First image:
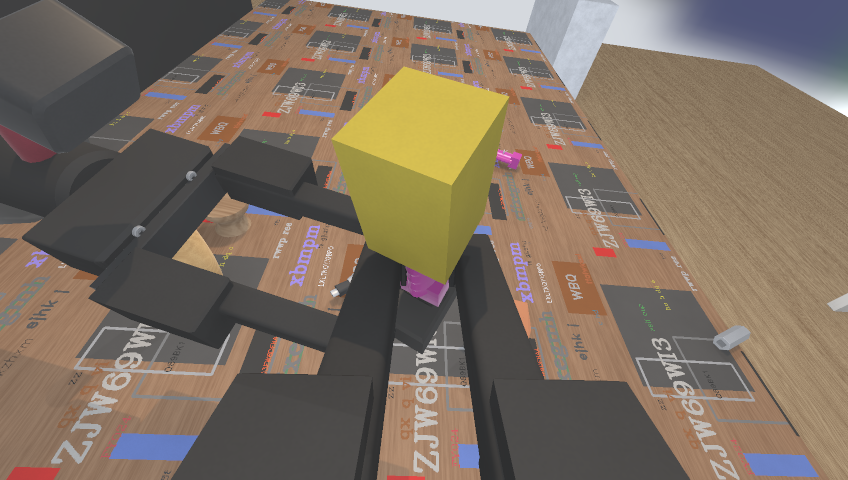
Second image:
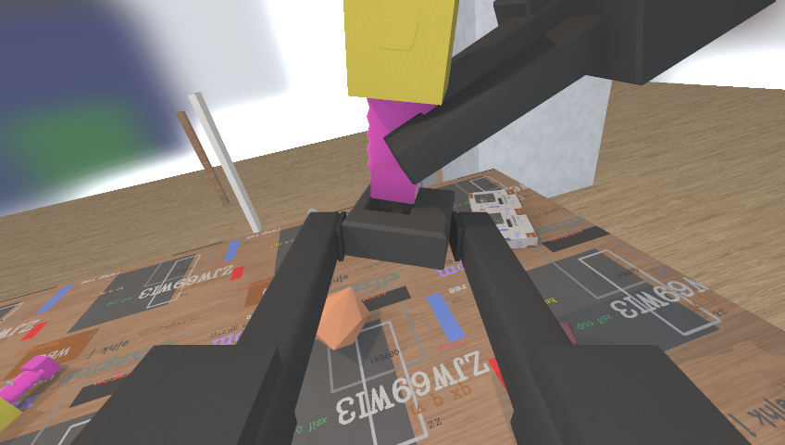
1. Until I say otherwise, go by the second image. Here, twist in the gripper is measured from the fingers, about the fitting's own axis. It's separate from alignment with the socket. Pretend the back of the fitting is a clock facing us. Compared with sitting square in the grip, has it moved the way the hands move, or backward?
It has moved the way the hands move, 27.6°.
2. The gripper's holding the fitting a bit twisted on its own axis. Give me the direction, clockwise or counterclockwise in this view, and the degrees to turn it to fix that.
Counterclockwise, 27.6°
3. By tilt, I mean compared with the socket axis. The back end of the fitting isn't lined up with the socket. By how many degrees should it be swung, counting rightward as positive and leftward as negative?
-3.8°
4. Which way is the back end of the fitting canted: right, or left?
It's canted right.
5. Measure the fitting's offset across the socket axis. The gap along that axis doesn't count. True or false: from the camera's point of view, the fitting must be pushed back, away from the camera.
False
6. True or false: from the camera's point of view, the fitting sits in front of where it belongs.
False
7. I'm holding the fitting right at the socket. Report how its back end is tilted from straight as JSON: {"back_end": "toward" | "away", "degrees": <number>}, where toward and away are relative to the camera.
{"back_end": "toward", "degrees": 2.0}
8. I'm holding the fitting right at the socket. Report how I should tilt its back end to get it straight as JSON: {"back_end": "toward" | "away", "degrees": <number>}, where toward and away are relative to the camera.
{"back_end": "away", "degrees": 2.0}
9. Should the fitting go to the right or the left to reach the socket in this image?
The left
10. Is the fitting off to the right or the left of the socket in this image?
The right
